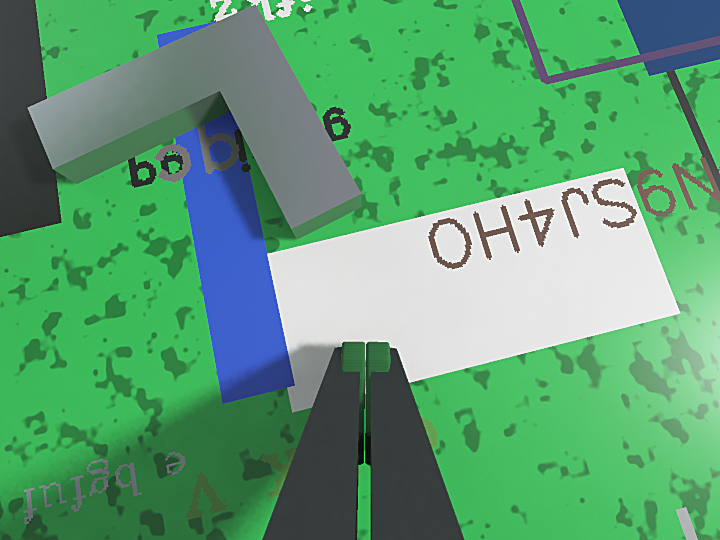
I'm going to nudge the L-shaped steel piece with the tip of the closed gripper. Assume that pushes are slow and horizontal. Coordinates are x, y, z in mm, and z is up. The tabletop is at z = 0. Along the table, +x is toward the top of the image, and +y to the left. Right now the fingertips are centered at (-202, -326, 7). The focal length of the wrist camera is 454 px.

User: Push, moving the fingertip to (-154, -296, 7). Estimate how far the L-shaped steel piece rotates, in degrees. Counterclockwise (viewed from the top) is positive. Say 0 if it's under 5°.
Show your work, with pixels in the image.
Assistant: The push goes from (365, 355) to (268, 201).
In the image, it goes mostly up.
The center of mass is at (214, 115).
The push's line passes through the center of mass.
Pushing up, through the center of mass, slides it with almost no turn.
Answer: 0
